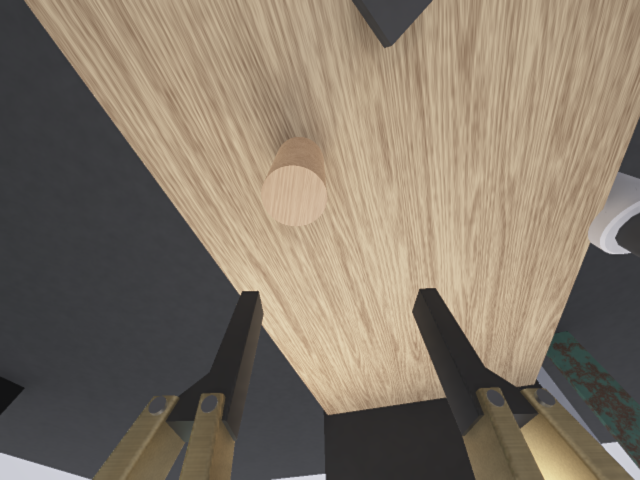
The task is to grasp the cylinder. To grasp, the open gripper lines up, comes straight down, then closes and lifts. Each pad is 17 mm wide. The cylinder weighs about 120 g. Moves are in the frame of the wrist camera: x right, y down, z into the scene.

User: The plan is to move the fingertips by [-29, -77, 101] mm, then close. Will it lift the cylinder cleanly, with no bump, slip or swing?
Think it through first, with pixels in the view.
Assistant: Open fingertips: [256, 187] and [339, 186]
Their height above the table: 62 mm
Way in: clear.
The fingers overlap it by 31 mm from their tips.
Width at the pads: 51 mm
Once gripped, the pads press on it head-on.
Weight: about 120 g
Center of mass: [297, 176], 4 mm horizontally from the middle of where it's gripped
The pads can hold that.
Answer: Yes
